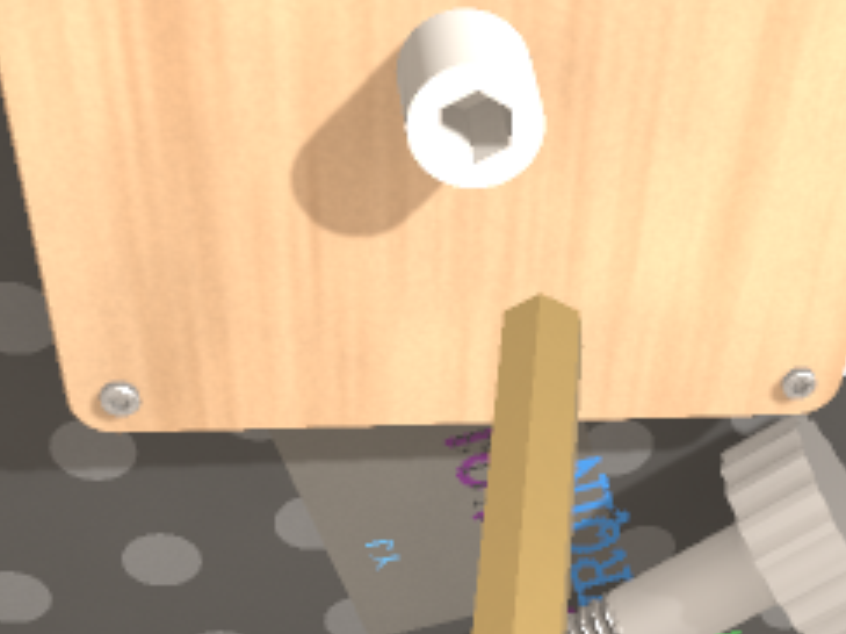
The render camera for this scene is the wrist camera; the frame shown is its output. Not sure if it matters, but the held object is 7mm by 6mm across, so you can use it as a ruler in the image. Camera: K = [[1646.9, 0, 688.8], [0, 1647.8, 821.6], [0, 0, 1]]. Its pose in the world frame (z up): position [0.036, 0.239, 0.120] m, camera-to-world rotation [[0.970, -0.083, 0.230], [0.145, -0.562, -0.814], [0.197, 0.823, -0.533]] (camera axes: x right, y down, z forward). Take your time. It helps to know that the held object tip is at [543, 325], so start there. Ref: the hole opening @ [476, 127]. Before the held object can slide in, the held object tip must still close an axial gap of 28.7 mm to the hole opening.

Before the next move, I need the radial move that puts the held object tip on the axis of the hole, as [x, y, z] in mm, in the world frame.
[-1.7, -1.5, 0.0]
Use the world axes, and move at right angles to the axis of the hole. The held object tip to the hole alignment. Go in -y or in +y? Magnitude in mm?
-y, 1.5 mm
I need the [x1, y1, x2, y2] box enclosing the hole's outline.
[440, 92, 512, 161]
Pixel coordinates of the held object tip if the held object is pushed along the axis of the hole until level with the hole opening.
[495, 112]
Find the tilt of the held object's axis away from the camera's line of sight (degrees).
39°
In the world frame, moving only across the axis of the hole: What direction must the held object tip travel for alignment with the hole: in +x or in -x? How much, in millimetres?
-x, 1.7 mm
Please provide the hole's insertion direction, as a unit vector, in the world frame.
[0.00, 0.00, -1.00]
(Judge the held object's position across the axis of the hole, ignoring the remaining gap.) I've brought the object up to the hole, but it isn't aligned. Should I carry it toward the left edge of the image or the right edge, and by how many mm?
The left edge, 2.0 mm
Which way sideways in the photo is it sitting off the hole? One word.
right
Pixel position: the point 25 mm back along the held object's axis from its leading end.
[526, 554]
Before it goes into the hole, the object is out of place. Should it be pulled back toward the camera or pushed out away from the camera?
Pushed out
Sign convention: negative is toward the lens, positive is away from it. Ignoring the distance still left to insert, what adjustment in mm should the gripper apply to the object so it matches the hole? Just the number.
1.1
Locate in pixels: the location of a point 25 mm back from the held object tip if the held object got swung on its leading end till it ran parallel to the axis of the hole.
[595, 555]
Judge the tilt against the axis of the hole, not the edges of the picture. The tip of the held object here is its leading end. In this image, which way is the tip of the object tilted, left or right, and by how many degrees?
Right, 11 degrees
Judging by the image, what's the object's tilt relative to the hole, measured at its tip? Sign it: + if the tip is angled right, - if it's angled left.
11°
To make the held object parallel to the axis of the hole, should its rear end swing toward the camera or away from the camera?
away
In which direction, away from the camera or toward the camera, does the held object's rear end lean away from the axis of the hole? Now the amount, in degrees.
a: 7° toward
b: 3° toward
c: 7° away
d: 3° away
b
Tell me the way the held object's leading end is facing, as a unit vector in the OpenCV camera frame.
[0.00, -0.83, 0.56]
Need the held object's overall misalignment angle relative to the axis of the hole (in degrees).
11°
